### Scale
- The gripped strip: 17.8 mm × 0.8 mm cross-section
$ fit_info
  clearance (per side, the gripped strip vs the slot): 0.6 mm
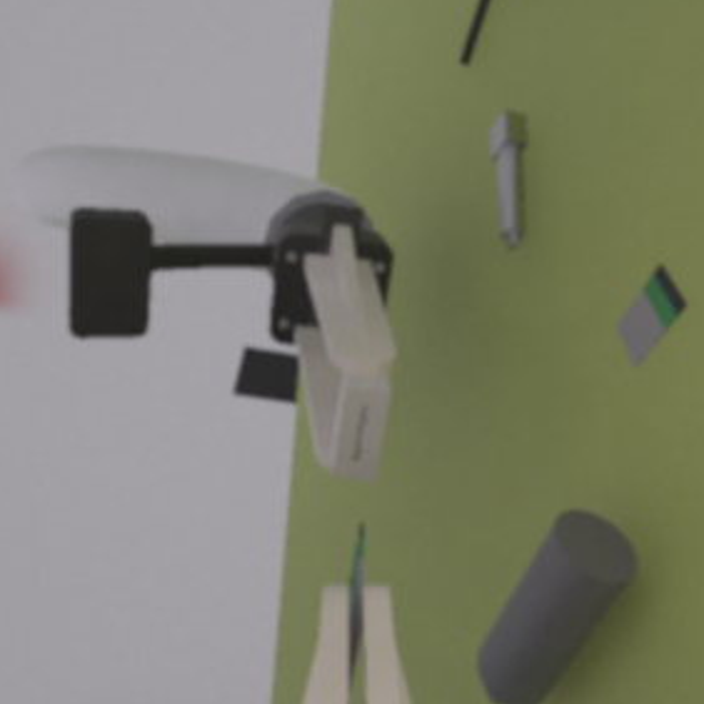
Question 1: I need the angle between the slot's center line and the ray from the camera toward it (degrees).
30.0
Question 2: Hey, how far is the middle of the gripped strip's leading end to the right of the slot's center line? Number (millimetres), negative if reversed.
-1.7
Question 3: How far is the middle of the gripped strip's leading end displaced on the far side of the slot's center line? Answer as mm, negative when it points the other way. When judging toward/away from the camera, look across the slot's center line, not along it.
-0.9
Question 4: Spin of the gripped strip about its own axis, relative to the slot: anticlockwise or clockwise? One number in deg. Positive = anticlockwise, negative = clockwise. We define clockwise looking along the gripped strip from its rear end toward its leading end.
-0.4
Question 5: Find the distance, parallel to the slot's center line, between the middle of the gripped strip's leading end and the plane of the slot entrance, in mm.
54.0 mm
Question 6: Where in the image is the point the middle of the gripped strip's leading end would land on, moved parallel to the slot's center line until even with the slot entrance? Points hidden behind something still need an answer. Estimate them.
[354, 432]
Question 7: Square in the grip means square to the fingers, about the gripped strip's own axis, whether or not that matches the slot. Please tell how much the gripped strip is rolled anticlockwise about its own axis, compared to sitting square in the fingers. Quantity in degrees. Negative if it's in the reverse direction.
-9.0
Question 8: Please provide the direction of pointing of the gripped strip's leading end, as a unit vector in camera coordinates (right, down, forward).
[0.00, -0.30, 0.96]
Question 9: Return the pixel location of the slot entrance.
[360, 435]
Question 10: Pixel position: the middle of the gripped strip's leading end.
[355, 557]
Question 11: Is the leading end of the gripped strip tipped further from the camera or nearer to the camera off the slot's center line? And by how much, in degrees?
0.0°
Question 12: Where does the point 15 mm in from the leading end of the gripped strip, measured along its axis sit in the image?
[355, 609]
